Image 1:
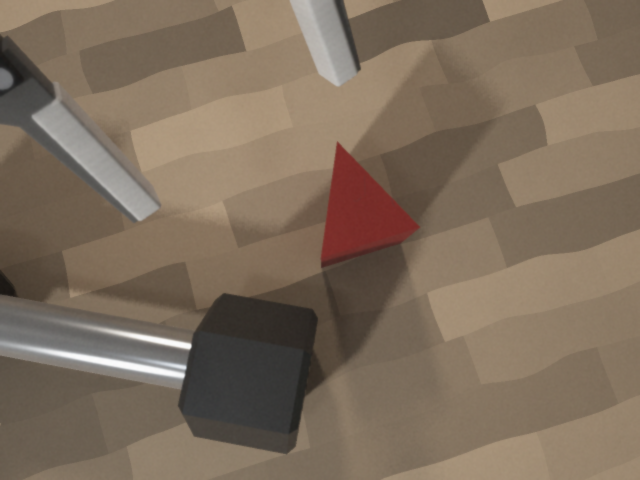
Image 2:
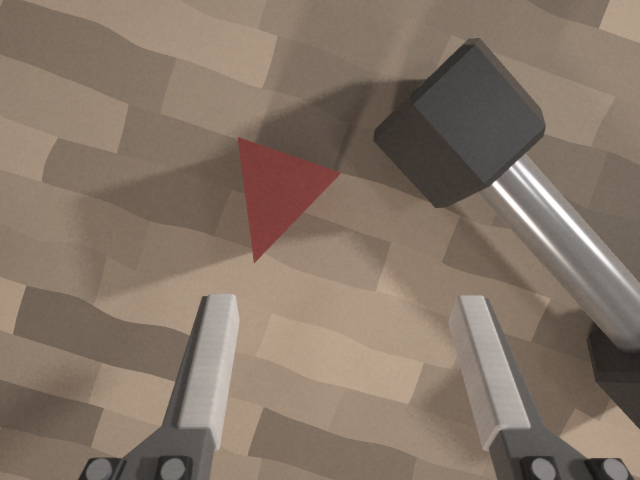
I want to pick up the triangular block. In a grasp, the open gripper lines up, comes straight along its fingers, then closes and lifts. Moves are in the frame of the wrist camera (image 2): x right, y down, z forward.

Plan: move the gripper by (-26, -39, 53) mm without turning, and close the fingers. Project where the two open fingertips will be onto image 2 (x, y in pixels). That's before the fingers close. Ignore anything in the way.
(199, 196) and (353, 197)

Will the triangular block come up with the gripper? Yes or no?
Yes
